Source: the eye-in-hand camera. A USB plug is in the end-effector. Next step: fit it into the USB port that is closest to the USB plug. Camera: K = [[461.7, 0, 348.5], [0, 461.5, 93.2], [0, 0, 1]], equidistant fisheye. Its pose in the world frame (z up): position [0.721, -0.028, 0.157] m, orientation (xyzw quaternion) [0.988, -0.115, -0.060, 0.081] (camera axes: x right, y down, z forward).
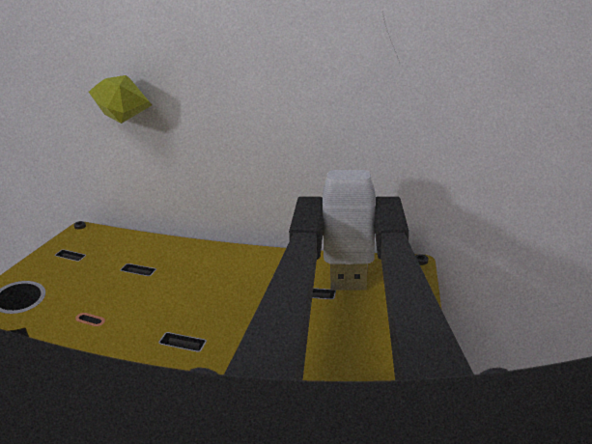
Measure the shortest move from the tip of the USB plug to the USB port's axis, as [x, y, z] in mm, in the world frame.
[-10.3, 2.5, 4.8]

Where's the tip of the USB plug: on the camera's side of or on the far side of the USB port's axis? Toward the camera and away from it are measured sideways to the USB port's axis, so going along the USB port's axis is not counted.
Far side

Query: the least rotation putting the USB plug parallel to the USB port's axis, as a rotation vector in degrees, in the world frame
[0, 0, 0]

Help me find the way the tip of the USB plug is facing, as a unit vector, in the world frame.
[-0.24, -0.97, 0.00]

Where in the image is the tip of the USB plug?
[349, 286]

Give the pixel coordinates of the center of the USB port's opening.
[314, 293]

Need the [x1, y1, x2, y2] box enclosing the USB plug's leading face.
[330, 283, 367, 290]

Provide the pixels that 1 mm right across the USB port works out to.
3.1

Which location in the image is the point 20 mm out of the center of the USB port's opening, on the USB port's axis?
[313, 240]

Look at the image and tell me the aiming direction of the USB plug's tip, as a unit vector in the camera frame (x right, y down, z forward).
[0.00, 0.98, 0.18]

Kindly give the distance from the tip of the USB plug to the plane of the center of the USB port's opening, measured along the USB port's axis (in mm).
0.2 mm

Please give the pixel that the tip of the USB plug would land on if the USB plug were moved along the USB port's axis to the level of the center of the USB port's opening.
[349, 287]
